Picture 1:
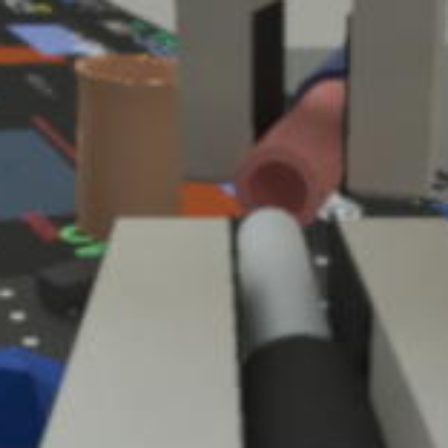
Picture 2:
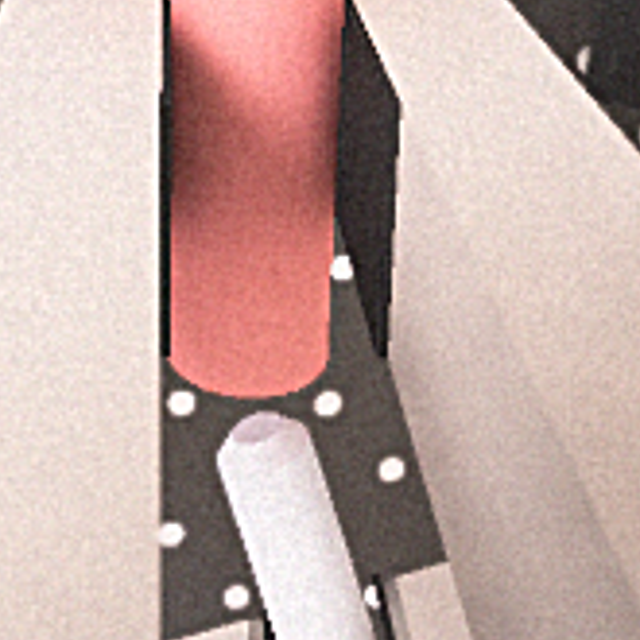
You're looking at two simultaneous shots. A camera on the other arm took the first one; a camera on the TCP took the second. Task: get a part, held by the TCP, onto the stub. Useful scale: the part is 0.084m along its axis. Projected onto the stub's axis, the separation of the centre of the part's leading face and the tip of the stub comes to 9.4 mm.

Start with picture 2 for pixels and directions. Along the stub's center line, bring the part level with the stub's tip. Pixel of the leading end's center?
[277, 447]
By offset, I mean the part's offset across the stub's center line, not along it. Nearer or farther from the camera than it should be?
nearer
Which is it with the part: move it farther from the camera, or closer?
Move it farther from the camera, 4.3 mm.
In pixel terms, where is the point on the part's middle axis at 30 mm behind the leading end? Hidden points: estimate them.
[255, 32]
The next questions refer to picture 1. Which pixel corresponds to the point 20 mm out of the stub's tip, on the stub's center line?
[262, 199]
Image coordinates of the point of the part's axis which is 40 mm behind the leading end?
[331, 124]
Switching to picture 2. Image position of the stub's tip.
[256, 428]
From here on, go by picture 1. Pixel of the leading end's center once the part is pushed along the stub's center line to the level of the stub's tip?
[281, 207]
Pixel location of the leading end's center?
[277, 190]
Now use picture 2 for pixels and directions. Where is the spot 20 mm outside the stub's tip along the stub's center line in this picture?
[192, 233]
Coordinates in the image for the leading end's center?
[247, 354]
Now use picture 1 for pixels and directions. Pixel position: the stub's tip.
[269, 235]
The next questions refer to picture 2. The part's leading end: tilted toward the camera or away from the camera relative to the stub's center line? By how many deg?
Away, 6 deg
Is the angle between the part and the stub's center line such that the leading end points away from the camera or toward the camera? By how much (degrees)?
Away, 6 deg
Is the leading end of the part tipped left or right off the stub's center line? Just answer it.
Left
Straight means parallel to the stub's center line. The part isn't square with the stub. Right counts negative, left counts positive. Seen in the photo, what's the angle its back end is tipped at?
-18°
